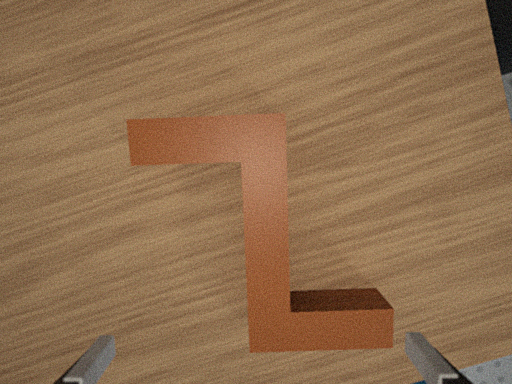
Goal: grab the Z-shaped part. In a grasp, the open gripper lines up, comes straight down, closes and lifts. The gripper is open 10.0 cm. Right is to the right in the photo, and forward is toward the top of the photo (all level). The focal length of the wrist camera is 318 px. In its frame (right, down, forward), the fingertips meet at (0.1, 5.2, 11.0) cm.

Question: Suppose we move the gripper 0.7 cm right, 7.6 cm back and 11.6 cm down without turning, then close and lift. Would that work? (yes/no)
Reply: no
